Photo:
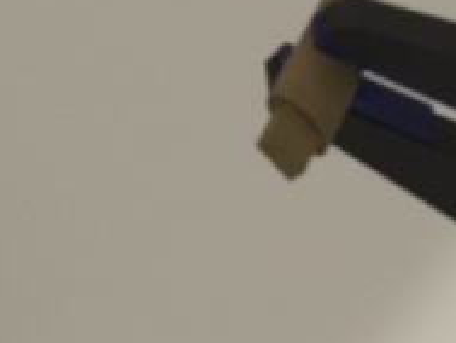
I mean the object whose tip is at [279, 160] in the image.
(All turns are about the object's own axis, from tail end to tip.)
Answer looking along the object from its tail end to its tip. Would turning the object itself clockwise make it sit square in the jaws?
Yes

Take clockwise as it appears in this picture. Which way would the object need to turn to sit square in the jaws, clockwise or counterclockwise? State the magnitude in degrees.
Counterclockwise, 9°

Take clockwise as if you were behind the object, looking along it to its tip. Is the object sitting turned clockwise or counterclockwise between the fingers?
Counterclockwise

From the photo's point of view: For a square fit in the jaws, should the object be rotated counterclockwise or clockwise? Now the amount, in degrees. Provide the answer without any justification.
Counterclockwise, 9°
